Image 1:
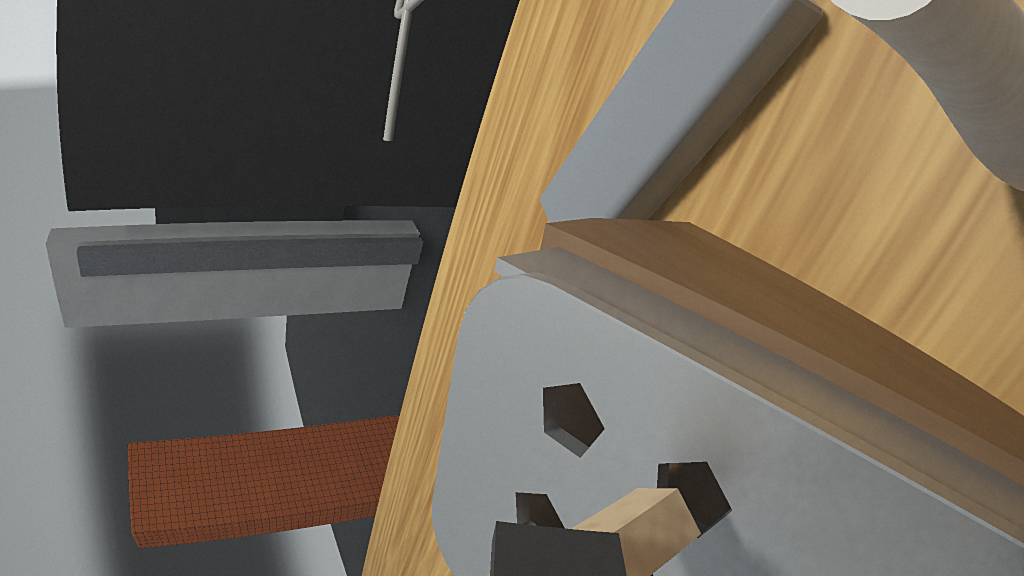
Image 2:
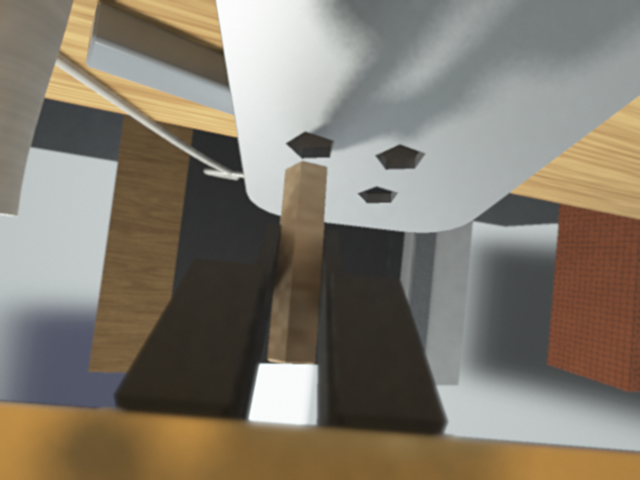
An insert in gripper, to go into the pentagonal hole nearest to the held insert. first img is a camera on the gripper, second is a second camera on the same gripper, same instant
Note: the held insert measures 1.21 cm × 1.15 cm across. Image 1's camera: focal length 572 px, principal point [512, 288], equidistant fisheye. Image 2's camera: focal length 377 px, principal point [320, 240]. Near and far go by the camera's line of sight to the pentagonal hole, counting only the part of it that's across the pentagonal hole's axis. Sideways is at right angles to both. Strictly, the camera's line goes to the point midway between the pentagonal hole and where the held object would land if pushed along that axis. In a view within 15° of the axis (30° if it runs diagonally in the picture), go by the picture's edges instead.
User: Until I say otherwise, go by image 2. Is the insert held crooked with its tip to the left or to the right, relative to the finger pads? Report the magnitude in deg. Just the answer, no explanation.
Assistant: left, 1°
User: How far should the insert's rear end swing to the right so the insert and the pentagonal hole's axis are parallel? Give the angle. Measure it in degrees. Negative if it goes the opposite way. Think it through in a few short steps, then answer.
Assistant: Tip at [308, 169]
50 mm back along its center line: [293, 357]
If it were straight, that would be at [288, 357]
The difference has a component of 5.1 px to the right
At about 4.17 px/mm, that's 5.1 / 4.17 = 1.2 mm
Its rear end leans asin(1.2 / 50) = 1° that way, so its tip points to the left
So: -1
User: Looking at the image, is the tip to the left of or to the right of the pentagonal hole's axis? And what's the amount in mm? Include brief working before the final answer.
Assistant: Tip at [308, 169], pentagonal hole at [311, 146]
Gap along the axis ≈ 7.4 mm
Pushed straight in, it lands at [310, 146]
Its miss has a component of 0.7 px to the left
Scale that way ≈ 3.53 px/mm
Offset = 0.7 / 3.53 = 0.2 mm
So: left, 0.2 mm
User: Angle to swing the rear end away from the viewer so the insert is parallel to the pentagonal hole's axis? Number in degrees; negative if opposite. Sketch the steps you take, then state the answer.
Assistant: If it were straight, the insert would be seen about 61° from end-on
It's seen about 66° from end-on
Its rear end leans 66 - 61 = 5° away from the viewer, so its tip points toward the viewer
So: -5
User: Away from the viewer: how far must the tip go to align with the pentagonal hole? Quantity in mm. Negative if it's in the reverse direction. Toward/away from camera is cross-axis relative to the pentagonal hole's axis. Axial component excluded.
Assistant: 0.0
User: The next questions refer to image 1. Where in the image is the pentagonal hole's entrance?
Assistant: [689, 497]
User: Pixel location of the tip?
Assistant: [666, 518]
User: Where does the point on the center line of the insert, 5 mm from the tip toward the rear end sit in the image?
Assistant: [646, 533]
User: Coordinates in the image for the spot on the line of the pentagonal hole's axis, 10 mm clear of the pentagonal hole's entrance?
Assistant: [657, 527]
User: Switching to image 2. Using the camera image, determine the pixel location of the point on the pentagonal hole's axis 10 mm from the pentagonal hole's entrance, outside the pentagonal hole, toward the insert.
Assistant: [308, 178]
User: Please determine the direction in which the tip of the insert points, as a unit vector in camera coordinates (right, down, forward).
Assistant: [0.06, -0.97, 0.24]
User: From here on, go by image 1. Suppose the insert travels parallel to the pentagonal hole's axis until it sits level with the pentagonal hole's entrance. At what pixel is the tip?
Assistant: [690, 496]
